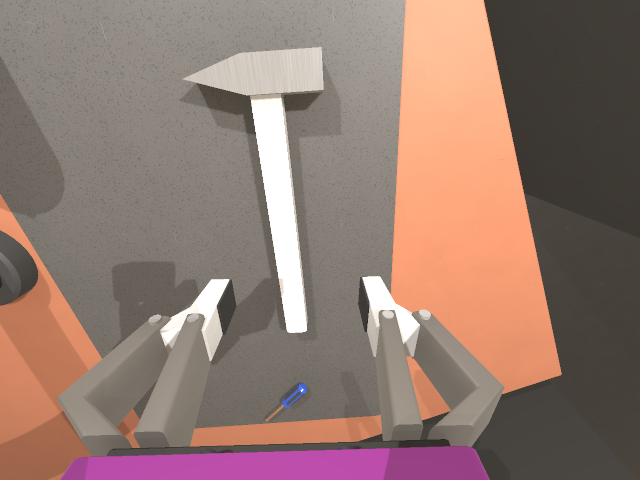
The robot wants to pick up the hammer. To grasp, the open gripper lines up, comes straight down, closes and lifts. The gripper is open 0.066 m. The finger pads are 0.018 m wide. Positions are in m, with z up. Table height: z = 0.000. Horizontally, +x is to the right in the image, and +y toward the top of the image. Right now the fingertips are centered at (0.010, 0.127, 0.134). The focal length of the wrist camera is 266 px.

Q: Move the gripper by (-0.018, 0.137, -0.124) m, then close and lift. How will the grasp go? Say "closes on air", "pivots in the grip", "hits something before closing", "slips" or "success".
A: closes on air

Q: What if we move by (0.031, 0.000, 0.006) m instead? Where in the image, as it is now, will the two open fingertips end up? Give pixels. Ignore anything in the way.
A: (293, 298) and (421, 296)

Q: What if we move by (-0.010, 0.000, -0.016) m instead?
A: (225, 276) and (338, 274)

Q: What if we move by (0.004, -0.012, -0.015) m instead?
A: (250, 292) and (359, 290)

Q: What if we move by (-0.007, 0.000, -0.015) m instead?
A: (229, 276) and (343, 275)
